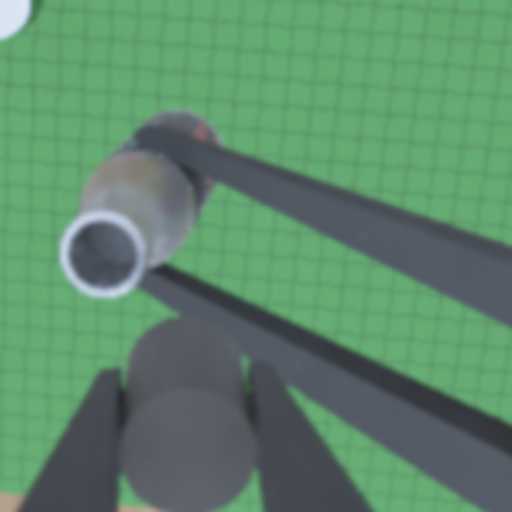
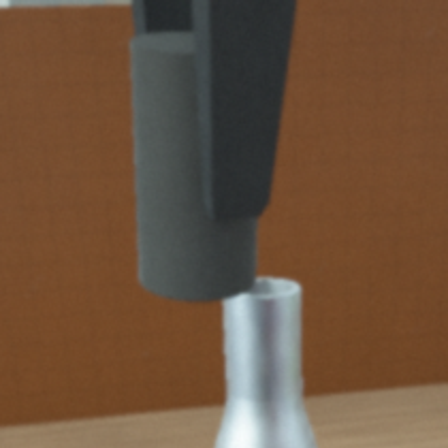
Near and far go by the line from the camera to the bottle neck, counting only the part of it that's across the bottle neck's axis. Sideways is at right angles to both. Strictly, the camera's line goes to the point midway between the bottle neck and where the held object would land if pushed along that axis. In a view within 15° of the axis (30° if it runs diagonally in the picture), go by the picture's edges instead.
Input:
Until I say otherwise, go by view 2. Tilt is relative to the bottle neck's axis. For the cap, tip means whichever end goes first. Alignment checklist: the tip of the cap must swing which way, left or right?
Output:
right
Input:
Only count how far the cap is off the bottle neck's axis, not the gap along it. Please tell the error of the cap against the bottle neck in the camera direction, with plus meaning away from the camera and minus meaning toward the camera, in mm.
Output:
-15.7 mm
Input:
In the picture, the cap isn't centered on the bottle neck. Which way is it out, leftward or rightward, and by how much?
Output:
Leftward, 8.8 mm
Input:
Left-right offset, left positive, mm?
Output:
8.8 mm
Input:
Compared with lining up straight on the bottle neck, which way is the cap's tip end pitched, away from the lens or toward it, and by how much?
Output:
Away from the lens, 7°
